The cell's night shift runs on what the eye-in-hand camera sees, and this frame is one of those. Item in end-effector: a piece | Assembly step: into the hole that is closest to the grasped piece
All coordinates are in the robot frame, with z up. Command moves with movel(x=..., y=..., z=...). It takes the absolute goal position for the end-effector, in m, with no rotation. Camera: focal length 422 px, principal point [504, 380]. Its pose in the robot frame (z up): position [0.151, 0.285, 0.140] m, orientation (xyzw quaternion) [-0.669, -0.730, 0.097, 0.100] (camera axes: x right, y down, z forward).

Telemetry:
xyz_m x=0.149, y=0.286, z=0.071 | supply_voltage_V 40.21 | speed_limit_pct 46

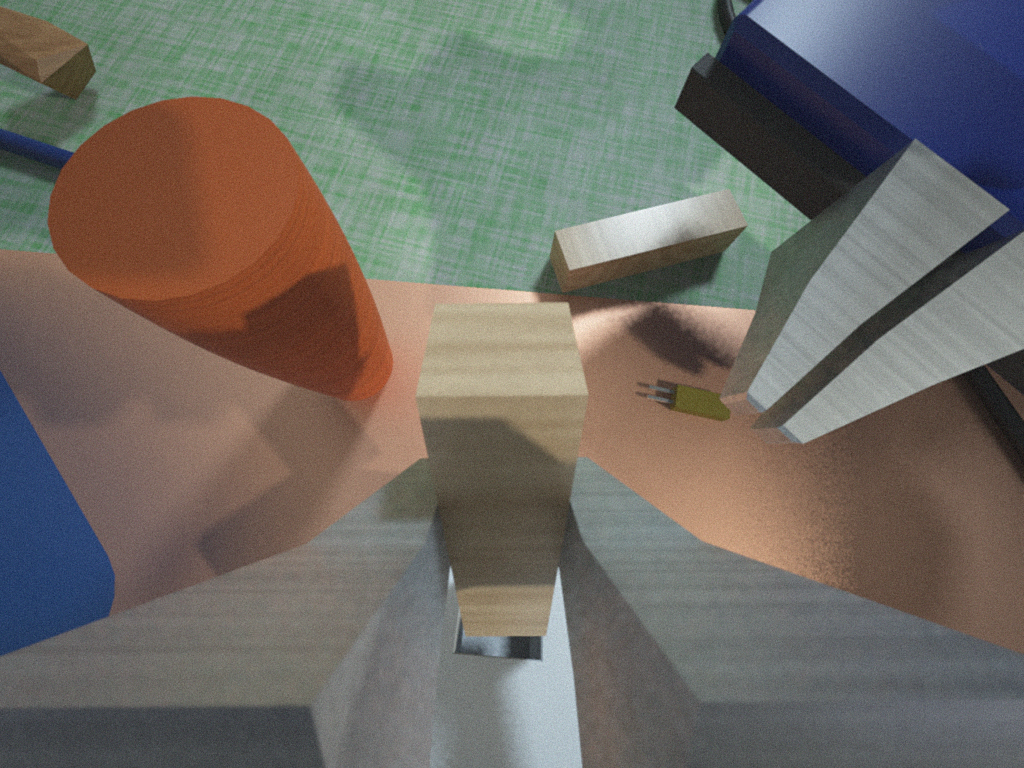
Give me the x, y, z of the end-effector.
x=0.149, y=0.286, z=0.071
